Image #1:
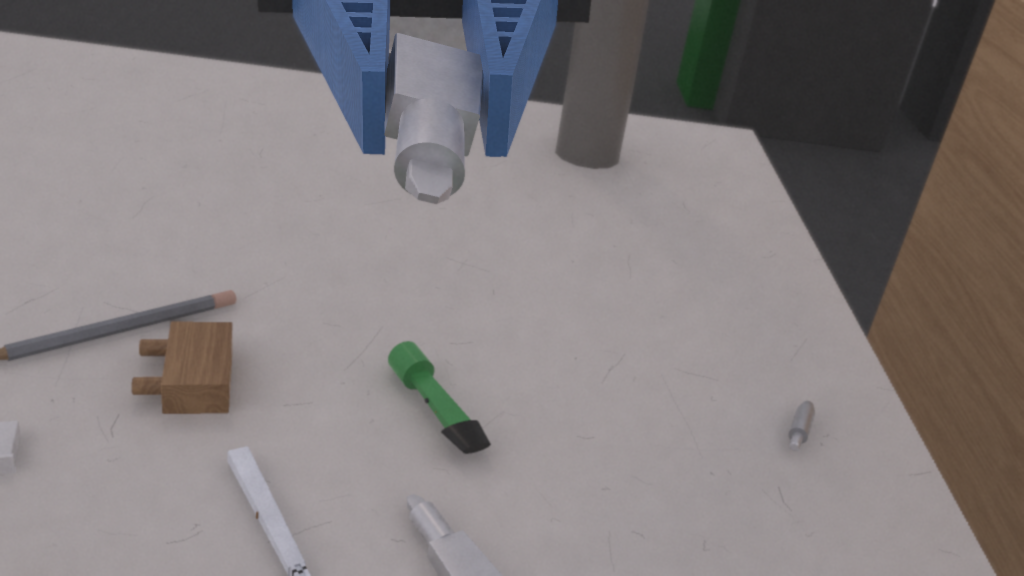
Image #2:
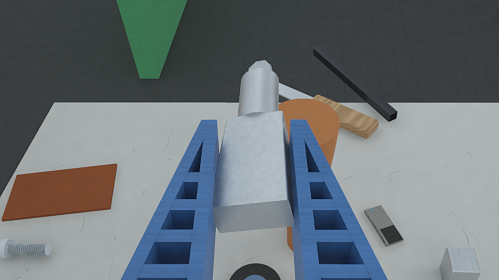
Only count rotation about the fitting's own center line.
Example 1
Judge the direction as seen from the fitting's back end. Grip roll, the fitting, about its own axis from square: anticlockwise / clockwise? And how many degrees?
13° anticlockwise
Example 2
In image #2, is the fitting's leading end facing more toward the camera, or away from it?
Away
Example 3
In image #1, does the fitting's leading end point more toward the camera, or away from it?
Toward
